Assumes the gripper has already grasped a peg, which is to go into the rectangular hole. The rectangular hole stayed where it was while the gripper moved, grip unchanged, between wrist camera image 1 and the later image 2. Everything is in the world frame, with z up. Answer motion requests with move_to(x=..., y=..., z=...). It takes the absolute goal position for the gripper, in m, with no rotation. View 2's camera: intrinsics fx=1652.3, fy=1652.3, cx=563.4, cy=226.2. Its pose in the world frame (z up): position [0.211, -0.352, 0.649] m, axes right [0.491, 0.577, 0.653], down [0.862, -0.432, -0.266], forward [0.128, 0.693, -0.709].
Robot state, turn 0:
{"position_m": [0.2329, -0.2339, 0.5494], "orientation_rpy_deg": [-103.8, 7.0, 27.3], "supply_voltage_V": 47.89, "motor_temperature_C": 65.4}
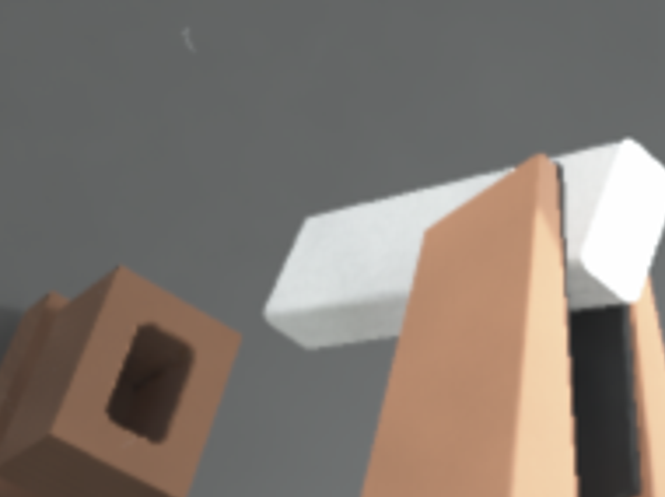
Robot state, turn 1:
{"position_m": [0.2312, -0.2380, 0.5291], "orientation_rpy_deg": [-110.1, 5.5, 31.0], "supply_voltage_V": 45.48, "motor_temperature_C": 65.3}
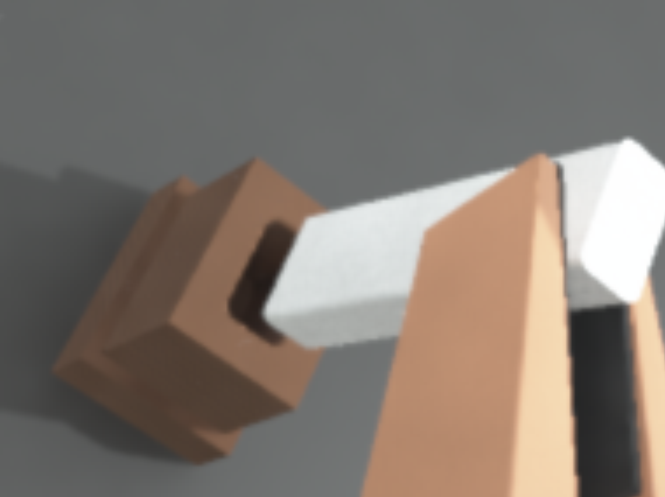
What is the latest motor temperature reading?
65.3 C
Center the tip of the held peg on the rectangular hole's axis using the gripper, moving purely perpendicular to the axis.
move_to(x=0.2300, y=-0.2328, z=0.5291)
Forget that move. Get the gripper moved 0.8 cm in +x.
move_to(x=0.2392, y=-0.2380, z=0.5291)
